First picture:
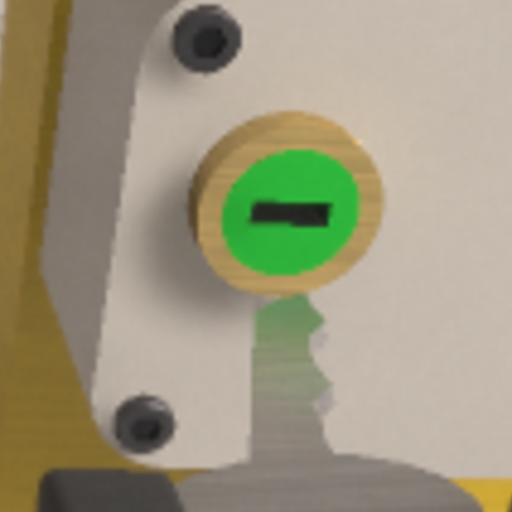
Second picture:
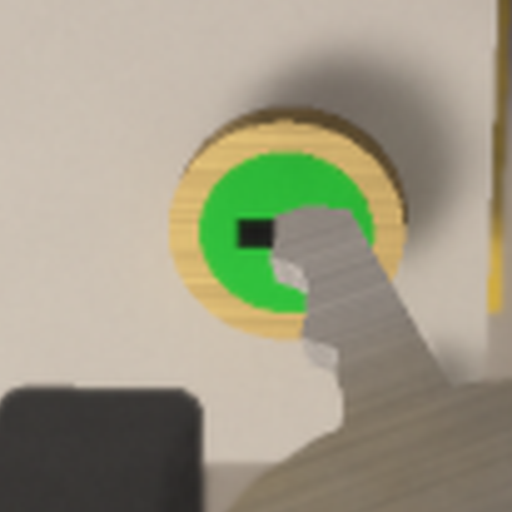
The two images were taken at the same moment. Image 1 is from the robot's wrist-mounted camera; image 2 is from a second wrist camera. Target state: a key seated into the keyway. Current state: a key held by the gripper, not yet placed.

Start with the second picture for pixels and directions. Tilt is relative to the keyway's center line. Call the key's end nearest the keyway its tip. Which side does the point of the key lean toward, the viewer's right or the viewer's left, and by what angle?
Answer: The viewer's left, 15°

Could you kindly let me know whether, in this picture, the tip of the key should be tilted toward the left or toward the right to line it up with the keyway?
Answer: The tip should be tilted toward the right.

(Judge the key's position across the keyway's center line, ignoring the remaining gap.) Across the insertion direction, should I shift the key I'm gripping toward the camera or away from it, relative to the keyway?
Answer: I should shift it away from the camera.

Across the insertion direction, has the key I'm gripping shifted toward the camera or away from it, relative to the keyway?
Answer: It has shifted toward the camera.

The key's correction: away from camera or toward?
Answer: Away from the camera.

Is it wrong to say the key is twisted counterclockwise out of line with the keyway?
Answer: No

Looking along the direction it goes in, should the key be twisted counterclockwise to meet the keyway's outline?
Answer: No.
